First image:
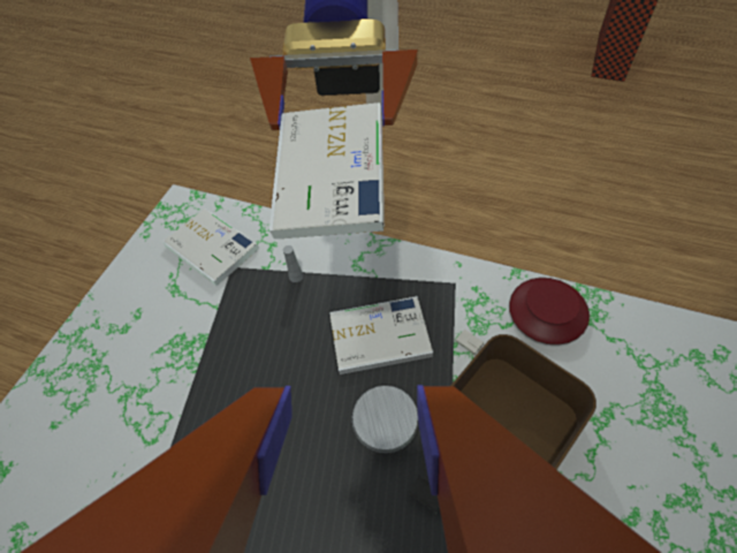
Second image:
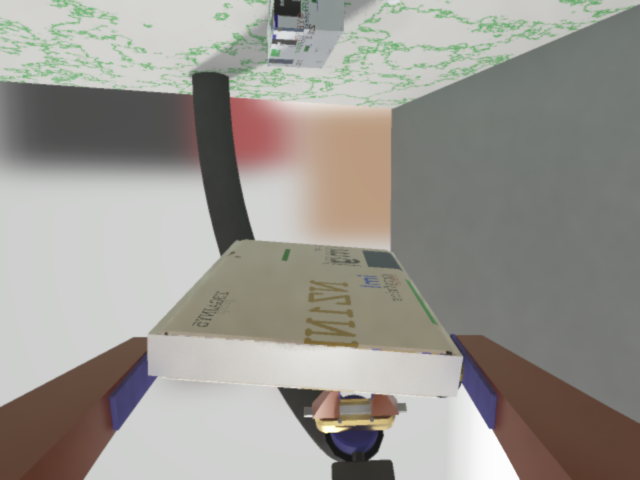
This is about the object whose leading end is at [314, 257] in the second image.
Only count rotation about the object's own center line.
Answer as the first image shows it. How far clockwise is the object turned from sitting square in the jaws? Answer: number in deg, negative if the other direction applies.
-5
